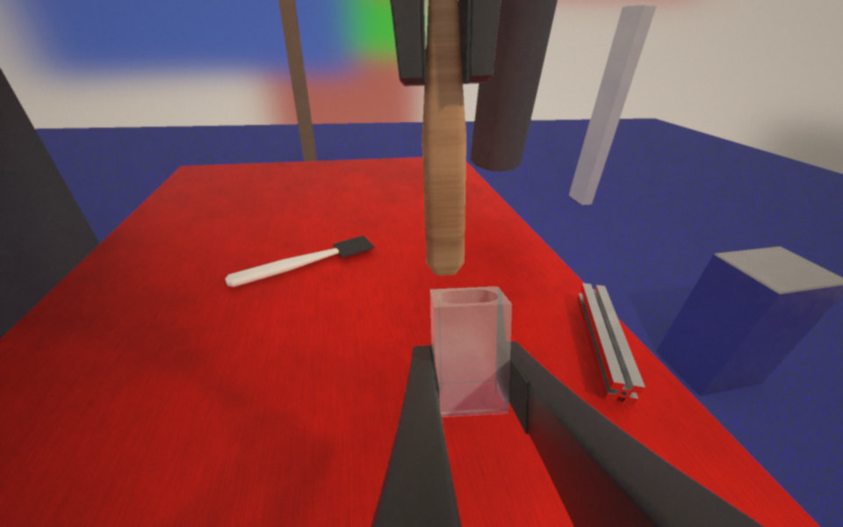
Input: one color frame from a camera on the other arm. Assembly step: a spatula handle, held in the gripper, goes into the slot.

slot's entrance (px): (468, 296)
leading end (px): (445, 272)
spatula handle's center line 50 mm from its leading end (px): (443, 113)
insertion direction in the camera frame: [0.03, 0.97, 0.23]
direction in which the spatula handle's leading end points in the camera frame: [0.03, 0.91, 0.41]

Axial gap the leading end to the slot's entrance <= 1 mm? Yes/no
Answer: no
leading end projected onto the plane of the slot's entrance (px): (445, 290)

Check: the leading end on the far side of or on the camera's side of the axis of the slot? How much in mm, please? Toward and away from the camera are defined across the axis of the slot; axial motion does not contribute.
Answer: far side, 6 mm

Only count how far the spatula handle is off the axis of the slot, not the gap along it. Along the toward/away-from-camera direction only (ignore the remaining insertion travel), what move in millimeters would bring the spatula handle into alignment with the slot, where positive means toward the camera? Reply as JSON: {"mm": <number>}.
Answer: {"mm": 6}

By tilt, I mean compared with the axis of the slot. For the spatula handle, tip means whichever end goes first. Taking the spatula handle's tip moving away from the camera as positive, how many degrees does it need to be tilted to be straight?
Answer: -10.9°

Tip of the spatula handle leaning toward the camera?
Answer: No

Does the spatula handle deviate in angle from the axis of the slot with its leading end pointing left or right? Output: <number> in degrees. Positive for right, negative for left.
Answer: -0.8
